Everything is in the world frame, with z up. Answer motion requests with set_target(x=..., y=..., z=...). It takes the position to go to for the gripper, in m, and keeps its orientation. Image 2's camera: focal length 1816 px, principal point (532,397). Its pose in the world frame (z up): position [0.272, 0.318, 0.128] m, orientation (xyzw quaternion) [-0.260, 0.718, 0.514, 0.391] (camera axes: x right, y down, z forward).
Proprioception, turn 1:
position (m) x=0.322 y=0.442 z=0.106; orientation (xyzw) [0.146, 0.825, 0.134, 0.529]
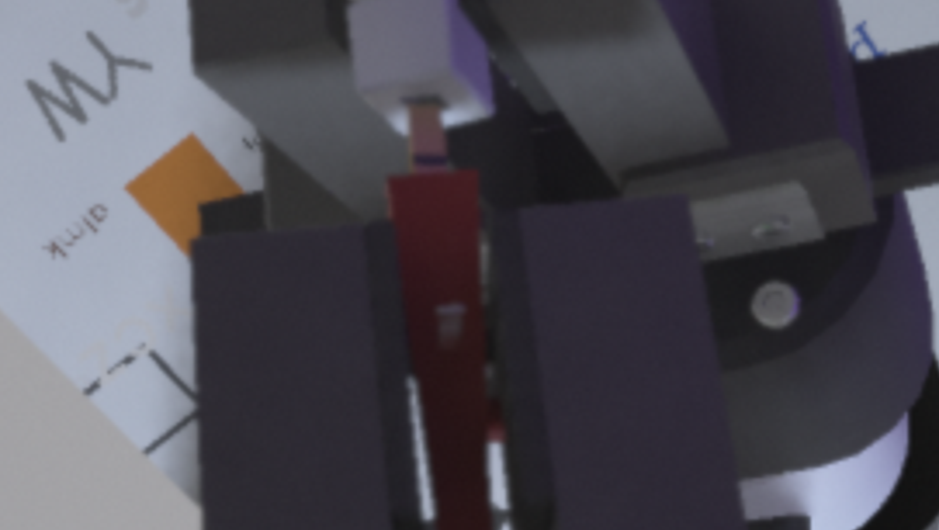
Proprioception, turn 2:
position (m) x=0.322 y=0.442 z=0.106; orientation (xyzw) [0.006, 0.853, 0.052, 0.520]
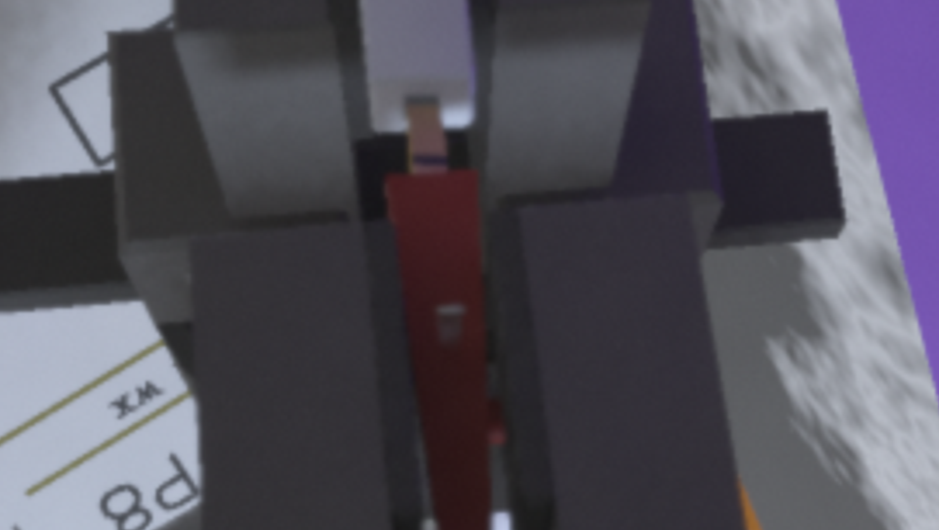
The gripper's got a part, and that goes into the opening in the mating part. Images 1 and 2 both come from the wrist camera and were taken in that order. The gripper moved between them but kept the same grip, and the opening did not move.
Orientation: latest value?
[0.006, 0.853, 0.052, 0.520]

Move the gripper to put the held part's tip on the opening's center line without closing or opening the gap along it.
set_target(x=0.322, y=0.443, z=0.106)
